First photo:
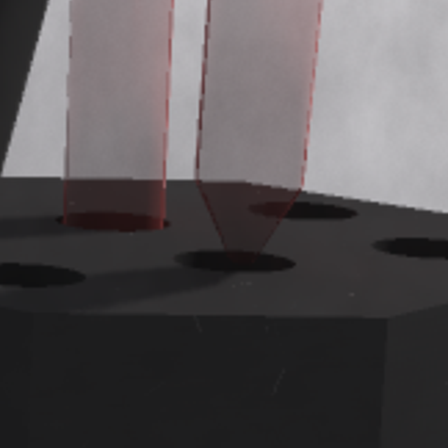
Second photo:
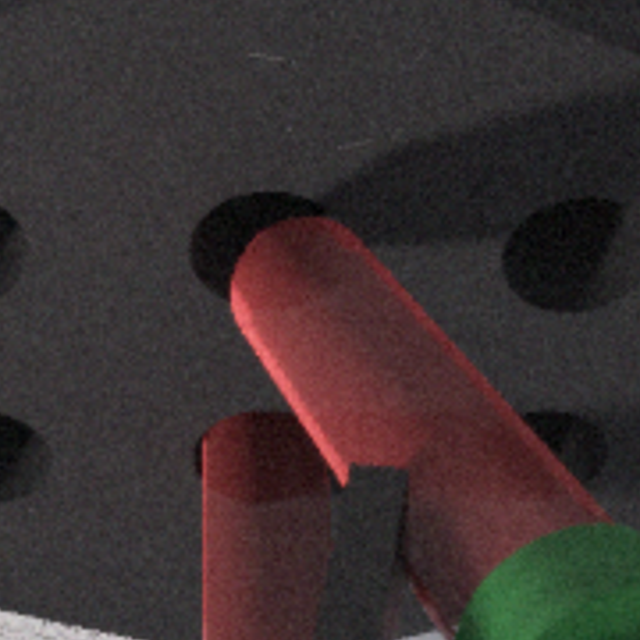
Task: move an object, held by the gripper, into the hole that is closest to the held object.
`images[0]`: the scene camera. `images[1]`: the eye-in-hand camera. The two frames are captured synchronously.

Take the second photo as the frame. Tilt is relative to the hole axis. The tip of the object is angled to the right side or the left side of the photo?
It is angled to the left side.
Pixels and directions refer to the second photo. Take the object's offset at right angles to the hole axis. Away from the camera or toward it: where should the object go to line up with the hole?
Away from it
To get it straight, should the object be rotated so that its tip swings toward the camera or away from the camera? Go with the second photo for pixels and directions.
Toward the camera
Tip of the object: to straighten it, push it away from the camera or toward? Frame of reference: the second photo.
Toward
